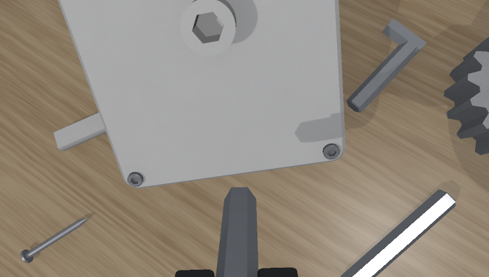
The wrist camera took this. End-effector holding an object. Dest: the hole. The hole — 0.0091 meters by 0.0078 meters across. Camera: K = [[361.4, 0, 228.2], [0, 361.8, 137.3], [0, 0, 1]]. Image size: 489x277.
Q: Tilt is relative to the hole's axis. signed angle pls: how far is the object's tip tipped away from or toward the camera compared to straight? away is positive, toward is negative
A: +2°
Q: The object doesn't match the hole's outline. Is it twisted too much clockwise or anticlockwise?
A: clockwise
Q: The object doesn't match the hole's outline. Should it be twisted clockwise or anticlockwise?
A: anticlockwise
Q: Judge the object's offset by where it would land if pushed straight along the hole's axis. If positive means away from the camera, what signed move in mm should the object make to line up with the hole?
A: -38 mm
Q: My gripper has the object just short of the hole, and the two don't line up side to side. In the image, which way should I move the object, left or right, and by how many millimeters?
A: Left, 14 mm
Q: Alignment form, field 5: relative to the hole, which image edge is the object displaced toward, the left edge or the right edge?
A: Right edge
